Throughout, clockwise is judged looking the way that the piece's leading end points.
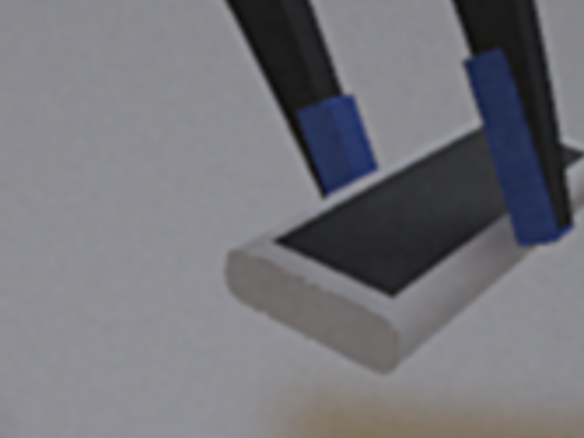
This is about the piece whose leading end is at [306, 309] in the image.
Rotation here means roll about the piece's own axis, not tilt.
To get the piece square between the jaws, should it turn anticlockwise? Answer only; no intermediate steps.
No
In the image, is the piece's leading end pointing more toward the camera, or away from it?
Toward
